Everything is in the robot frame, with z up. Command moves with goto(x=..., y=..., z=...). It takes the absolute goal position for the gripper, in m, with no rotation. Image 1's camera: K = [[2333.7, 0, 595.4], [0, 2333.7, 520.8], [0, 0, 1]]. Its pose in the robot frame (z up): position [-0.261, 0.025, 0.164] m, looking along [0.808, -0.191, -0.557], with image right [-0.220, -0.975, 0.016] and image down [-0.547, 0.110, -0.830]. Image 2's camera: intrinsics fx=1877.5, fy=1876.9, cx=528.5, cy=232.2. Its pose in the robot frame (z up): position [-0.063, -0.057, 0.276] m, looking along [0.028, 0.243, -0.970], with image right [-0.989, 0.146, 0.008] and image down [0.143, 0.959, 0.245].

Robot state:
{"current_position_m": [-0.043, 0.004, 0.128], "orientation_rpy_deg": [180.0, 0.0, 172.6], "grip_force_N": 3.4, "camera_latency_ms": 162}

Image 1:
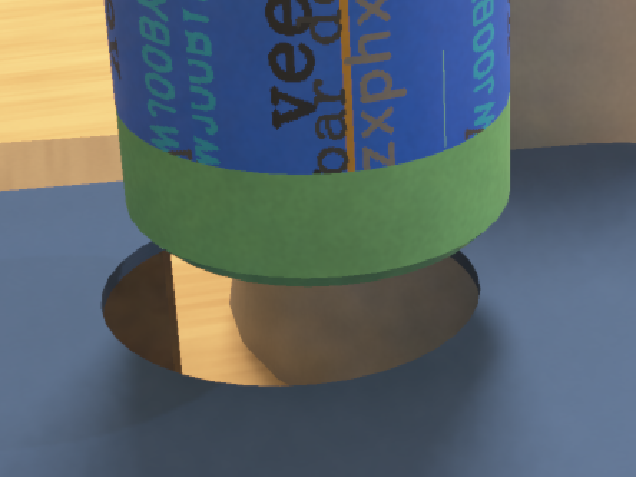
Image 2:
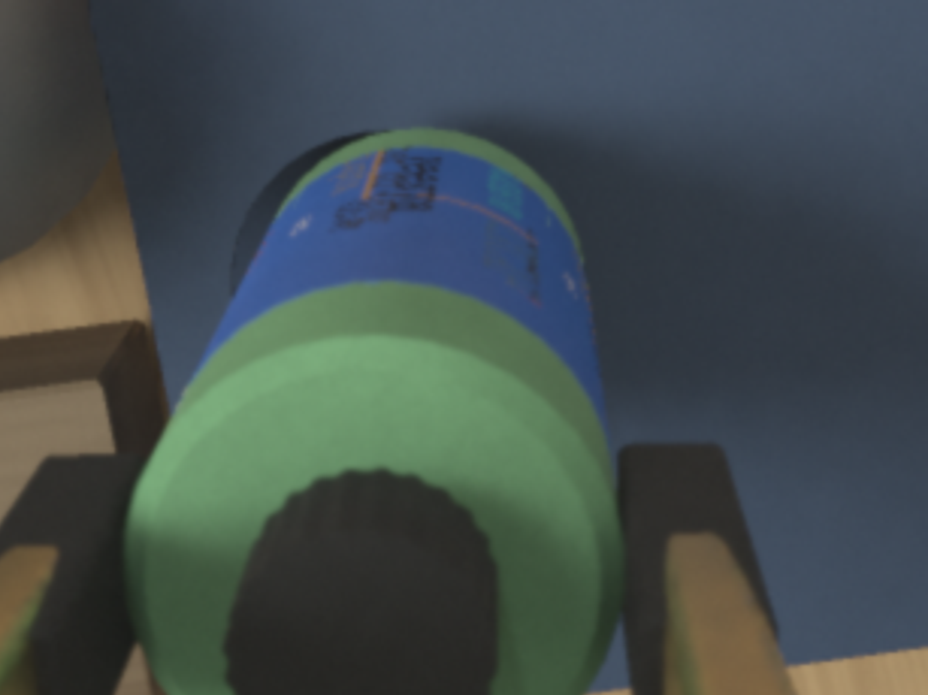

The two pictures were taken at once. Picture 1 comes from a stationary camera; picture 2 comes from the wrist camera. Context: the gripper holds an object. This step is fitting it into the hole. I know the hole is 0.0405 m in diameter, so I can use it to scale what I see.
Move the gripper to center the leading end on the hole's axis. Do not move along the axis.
goto(x=-0.037, y=0.007, z=0.128)
